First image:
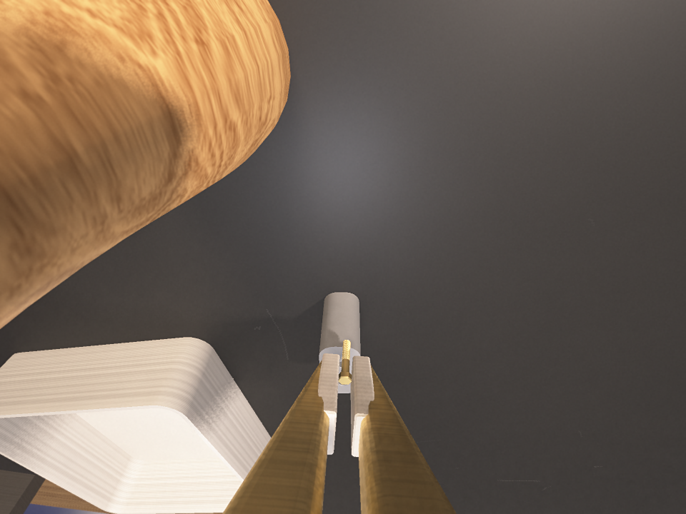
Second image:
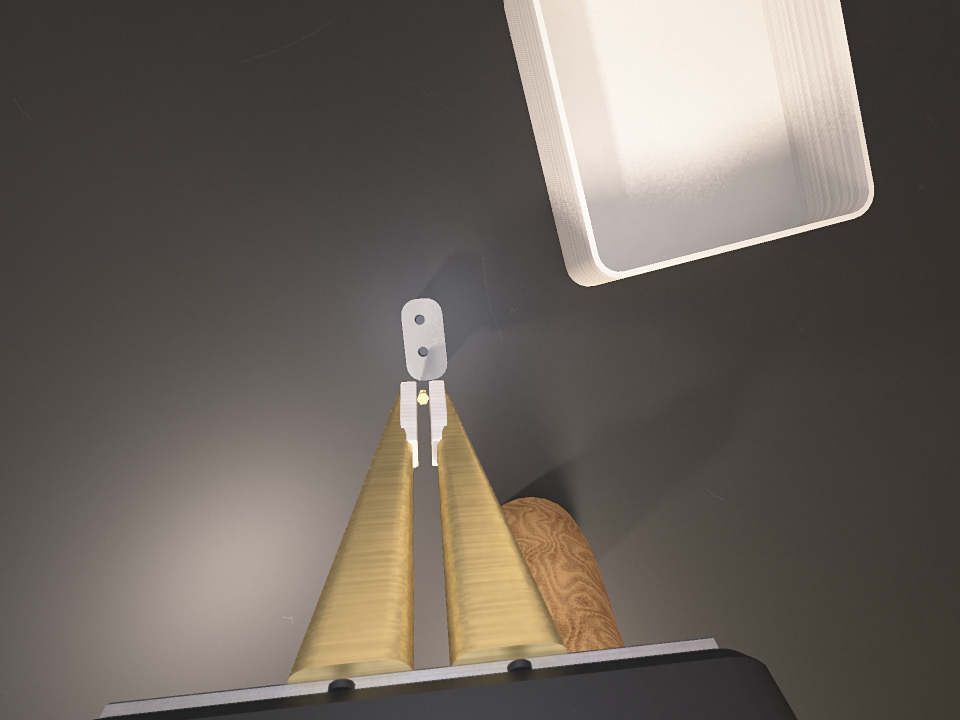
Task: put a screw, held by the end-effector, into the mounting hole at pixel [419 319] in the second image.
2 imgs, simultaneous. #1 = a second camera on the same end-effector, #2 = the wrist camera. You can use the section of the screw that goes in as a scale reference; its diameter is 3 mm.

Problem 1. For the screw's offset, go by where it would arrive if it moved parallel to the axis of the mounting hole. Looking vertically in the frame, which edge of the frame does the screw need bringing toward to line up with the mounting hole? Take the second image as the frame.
The top edge

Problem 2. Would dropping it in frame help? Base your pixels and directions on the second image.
No

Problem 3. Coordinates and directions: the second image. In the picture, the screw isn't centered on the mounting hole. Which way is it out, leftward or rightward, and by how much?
Rightward, 1.1 mm

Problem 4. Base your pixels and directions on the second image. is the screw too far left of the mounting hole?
no
